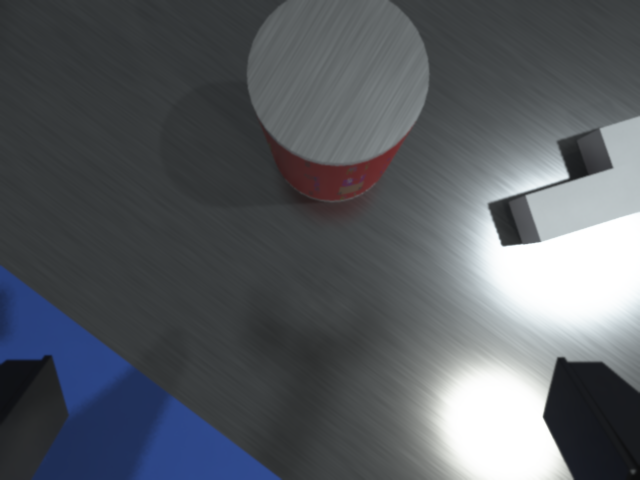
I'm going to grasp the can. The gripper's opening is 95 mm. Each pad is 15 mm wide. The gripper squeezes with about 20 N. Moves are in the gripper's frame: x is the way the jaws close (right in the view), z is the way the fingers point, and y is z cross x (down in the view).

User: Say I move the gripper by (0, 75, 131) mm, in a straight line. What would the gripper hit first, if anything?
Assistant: Nothing

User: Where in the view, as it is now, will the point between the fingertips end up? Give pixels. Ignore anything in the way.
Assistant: (314, 319)

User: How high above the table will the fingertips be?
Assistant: 61 mm
